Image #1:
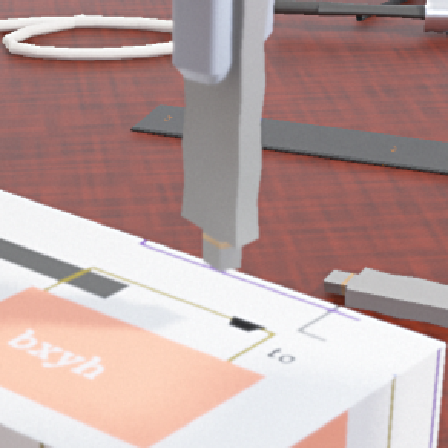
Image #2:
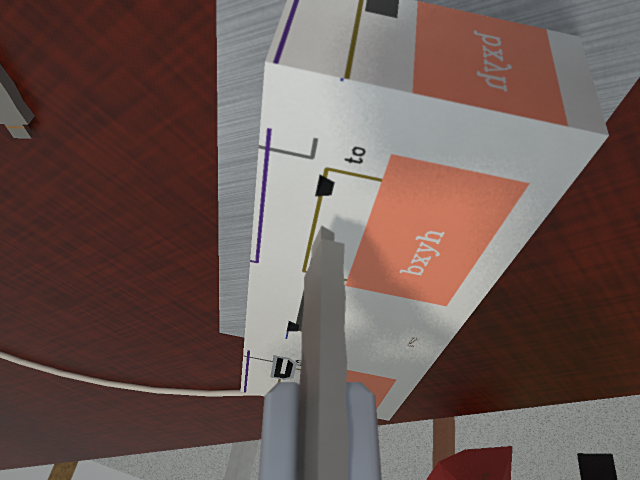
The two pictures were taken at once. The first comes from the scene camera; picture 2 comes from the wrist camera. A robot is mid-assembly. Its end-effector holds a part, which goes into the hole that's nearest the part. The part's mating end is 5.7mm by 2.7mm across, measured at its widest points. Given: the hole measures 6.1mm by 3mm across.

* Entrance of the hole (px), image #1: (244, 325)
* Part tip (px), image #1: (218, 263)
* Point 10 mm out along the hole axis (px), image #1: (246, 256)
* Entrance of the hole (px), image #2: (325, 187)
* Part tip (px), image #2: (323, 236)
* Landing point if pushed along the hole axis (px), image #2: (330, 201)
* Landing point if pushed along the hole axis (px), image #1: (217, 321)
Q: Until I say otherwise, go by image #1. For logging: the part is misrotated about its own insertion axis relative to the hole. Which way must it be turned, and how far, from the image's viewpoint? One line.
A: counterclockwise 8 degrees
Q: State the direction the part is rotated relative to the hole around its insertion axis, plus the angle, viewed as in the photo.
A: clockwise, 8°
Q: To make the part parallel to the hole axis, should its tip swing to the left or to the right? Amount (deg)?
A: Right, 1 degree
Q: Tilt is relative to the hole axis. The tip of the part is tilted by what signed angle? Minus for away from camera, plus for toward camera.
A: -9°
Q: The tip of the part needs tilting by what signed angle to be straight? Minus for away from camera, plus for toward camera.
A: +9°
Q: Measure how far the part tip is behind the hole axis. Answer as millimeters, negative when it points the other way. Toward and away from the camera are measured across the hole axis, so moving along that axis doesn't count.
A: 0.9
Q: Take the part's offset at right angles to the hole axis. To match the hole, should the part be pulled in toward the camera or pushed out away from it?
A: Pulled in
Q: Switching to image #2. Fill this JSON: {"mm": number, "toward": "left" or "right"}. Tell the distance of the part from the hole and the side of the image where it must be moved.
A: {"mm": 1.4, "toward": "left"}
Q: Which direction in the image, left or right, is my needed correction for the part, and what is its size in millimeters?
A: Left, 1.4 mm
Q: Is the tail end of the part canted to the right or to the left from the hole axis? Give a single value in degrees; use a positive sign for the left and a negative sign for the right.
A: -7
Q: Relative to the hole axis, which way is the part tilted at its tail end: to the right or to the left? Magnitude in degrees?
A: Right, 7 degrees
